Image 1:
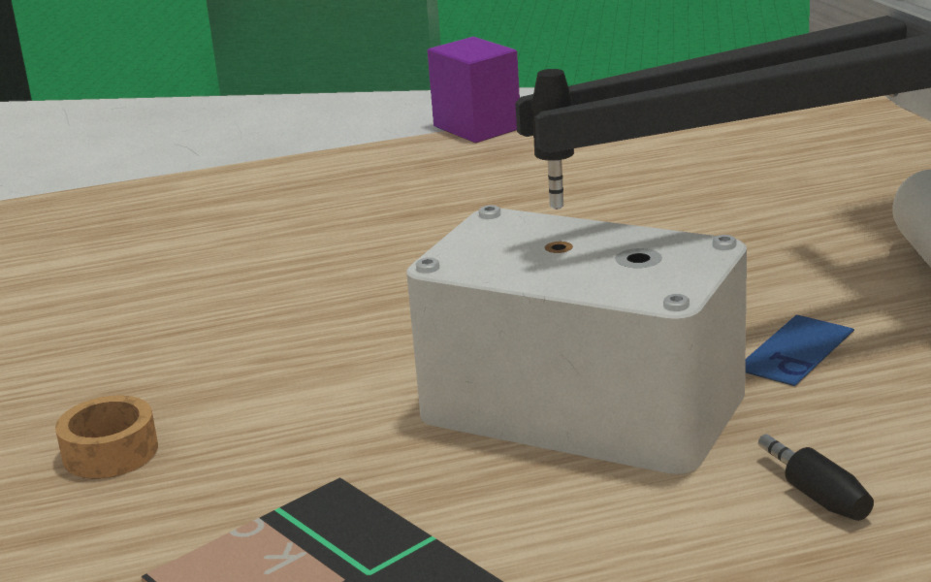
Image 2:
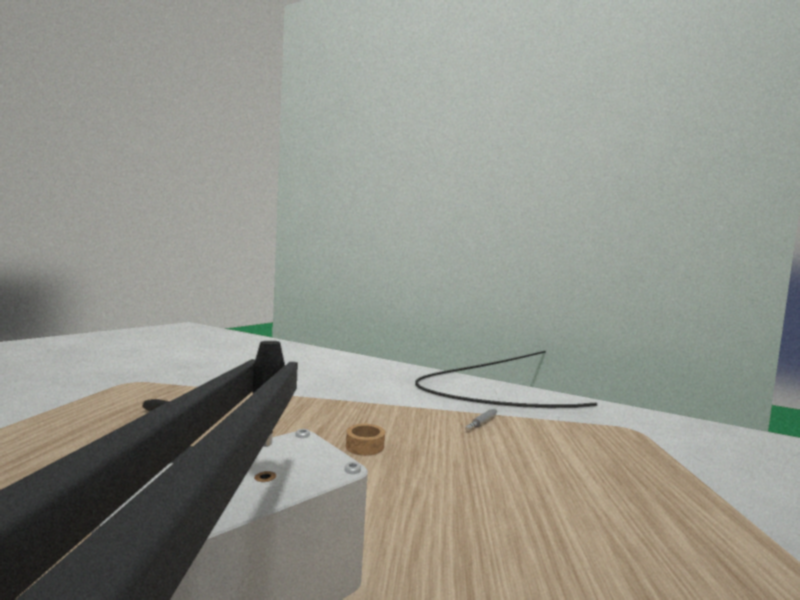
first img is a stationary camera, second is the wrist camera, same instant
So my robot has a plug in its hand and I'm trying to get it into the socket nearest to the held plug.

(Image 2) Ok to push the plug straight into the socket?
Yes. It's lined up and straight, so guide it straight in.
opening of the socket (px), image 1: (558, 247)
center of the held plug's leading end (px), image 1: (556, 207)
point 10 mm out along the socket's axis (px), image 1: (557, 209)
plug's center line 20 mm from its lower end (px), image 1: (553, 129)
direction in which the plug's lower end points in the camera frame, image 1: [0.07, 0.90, 0.43]
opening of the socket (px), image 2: (265, 476)
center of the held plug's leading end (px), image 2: (266, 445)
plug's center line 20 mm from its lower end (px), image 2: (268, 385)
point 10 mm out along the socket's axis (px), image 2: (266, 447)
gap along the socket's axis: 10.7 mm
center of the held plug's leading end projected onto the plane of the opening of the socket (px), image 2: (265, 476)
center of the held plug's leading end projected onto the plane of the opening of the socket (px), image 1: (558, 247)
